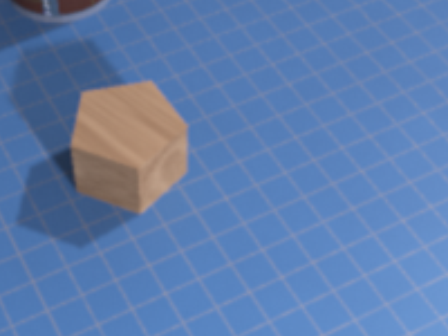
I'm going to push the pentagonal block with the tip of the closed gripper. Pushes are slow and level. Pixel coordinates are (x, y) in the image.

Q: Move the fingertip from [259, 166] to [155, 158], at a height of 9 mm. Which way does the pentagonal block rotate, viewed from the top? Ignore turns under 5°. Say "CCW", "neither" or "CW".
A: neither
